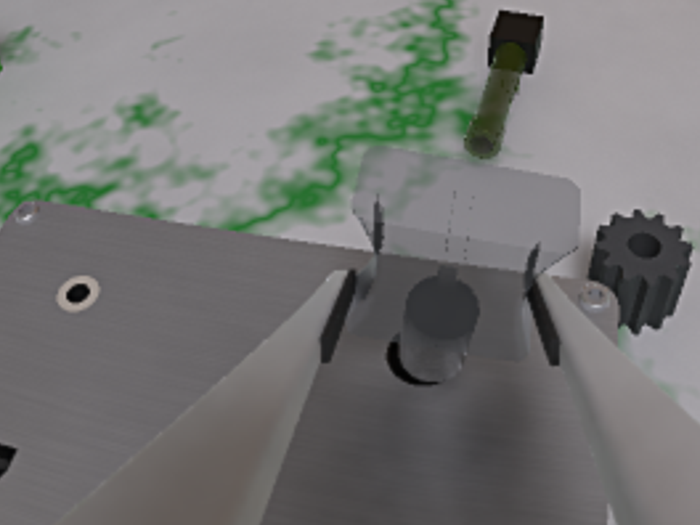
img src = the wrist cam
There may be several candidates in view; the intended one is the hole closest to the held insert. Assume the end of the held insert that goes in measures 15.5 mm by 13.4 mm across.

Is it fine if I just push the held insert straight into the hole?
No. Tilt the held insert's rear end 6° left and 8° to the far side, pivoting on its tip. Turn it 3° clockwise, as seen from its rear end. Move the held insert 1.7 mm left and 1.4 mm to the far side. Then guide it straight in.
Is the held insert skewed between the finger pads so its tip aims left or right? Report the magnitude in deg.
left, 6°
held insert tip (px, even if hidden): (431, 353)
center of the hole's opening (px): (423, 354)
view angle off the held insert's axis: 27°
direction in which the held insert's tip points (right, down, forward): [-0.15, 0.61, 0.78]
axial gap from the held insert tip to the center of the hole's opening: 2.6 mm
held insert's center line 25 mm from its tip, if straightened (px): (431, 273)
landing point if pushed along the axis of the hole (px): (431, 360)
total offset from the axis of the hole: 2.2 mm
